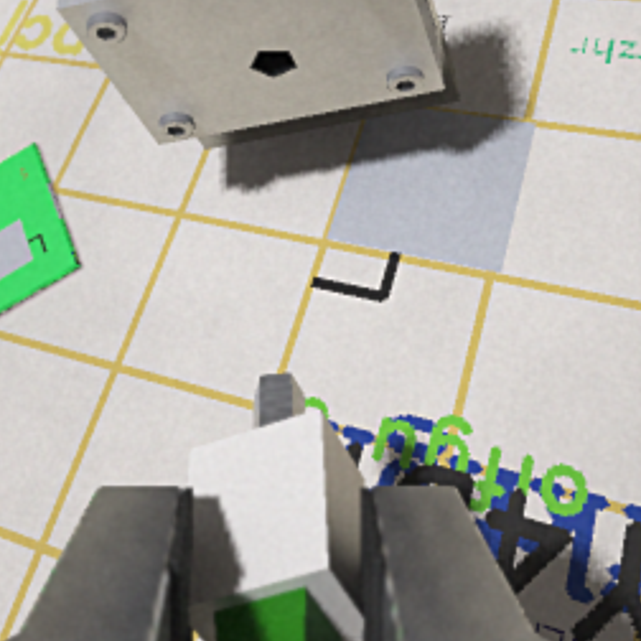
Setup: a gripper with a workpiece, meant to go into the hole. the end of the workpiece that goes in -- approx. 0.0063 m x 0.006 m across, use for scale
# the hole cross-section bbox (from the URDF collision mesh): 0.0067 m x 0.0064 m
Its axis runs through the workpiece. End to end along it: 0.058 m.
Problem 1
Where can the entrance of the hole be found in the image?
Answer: (273, 63)
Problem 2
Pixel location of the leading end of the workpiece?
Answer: (278, 388)
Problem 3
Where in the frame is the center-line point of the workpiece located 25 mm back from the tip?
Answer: (278, 582)
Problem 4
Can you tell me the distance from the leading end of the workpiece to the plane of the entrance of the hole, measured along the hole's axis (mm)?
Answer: 51 mm
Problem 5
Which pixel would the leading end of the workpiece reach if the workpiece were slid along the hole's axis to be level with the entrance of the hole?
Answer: (270, 56)
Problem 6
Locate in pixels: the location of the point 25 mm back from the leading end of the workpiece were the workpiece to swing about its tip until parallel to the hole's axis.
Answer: (283, 619)
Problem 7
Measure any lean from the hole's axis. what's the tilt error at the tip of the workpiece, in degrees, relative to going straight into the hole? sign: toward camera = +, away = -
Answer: -22°
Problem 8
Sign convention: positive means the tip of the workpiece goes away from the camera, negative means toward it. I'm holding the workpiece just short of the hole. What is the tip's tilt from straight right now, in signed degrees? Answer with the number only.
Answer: 22
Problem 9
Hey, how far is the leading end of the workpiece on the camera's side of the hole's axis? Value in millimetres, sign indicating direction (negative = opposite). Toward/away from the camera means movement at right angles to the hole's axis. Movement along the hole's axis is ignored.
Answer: 2
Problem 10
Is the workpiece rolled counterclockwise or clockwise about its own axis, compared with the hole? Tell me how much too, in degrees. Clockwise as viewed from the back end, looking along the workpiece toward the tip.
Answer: counterclockwise, 7 degrees
